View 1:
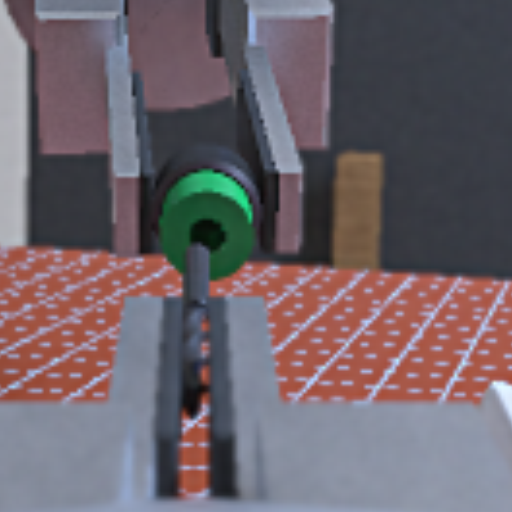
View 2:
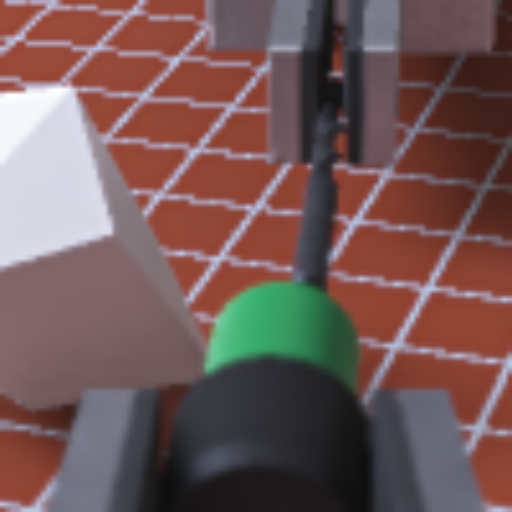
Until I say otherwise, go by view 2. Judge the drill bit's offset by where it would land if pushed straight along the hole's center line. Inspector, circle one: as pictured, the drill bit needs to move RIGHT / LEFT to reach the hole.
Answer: Left
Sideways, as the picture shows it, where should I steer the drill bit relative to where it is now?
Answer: Further left
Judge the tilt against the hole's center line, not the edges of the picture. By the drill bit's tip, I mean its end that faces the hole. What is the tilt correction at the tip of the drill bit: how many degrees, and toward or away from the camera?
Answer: 2° away from the camera
